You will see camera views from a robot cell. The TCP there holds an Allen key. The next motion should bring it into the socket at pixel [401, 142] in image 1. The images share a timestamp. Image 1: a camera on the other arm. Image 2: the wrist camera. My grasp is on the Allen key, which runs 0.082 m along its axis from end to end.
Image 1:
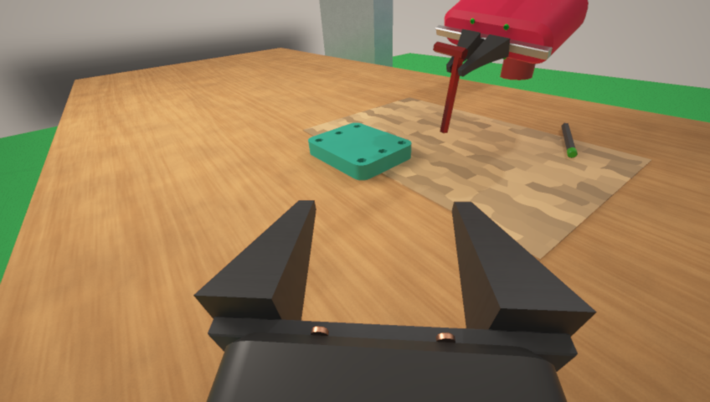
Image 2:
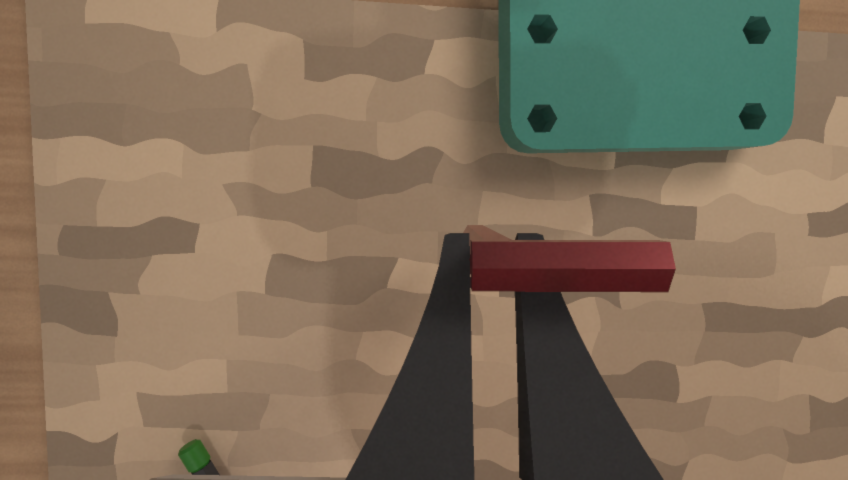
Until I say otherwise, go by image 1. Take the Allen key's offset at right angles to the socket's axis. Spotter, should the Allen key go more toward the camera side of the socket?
Yes
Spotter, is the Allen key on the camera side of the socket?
No
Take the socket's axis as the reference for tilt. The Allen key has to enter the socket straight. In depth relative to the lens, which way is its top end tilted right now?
Toward the lens
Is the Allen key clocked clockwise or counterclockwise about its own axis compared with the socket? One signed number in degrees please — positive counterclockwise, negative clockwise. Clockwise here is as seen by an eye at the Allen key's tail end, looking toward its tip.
-1
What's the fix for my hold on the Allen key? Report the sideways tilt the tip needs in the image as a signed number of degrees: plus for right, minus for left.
4°
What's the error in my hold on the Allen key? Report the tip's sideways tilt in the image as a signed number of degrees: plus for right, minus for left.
-4°
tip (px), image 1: [443, 131]
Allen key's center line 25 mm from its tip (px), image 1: [448, 109]
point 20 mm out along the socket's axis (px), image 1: [402, 124]
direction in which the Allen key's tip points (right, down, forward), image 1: [0.01, 0.76, 0.65]
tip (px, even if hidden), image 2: [474, 237]
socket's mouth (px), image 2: [542, 118]
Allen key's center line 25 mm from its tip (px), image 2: [479, 243]
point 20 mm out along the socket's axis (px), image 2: [563, 108]
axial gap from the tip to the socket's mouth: 7.0 mm
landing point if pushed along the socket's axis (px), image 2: [471, 235]
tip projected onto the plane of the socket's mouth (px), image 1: [443, 138]
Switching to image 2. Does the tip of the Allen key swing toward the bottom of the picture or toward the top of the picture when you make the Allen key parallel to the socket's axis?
up
